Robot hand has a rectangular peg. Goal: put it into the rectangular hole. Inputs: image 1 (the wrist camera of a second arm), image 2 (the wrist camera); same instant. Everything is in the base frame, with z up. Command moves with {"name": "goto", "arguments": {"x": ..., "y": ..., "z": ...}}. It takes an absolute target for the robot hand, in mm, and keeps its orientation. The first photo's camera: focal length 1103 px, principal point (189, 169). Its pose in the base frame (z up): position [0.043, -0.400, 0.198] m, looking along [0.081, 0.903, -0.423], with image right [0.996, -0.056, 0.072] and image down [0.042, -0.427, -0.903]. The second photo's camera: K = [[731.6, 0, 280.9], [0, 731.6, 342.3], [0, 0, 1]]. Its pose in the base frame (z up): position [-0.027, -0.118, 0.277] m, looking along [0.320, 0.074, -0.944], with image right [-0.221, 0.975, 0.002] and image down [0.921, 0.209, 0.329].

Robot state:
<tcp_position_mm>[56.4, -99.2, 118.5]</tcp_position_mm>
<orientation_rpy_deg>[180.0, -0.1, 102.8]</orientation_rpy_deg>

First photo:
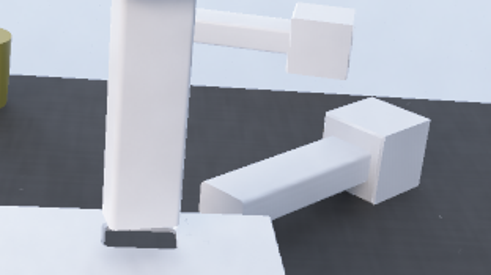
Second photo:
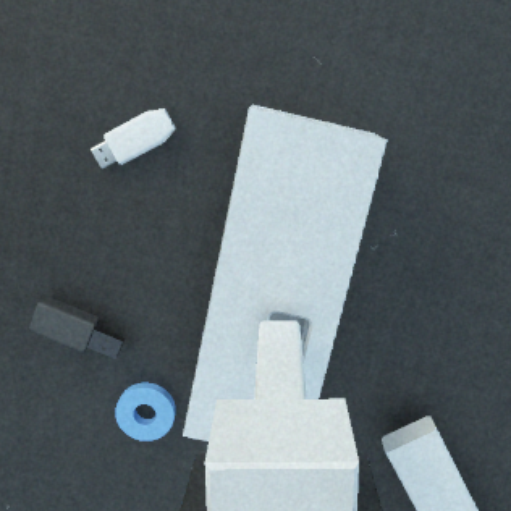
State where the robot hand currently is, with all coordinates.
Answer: [56.4, -99.2, 118.5]
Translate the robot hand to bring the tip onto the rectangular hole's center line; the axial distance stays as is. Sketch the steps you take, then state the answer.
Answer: Now at [56.4, -99.2, 118.5]
Move by [0.4, 1.7, 0.0]
x: 56.4 + 0.4 = 56.8
y: -99.2 + 1.7 = -97.5
z: 118.5 + 0.0 = 118.5
Answer: {"name": "goto", "arguments": {"x": 56.8, "y": -97.5, "z": 118.5}}
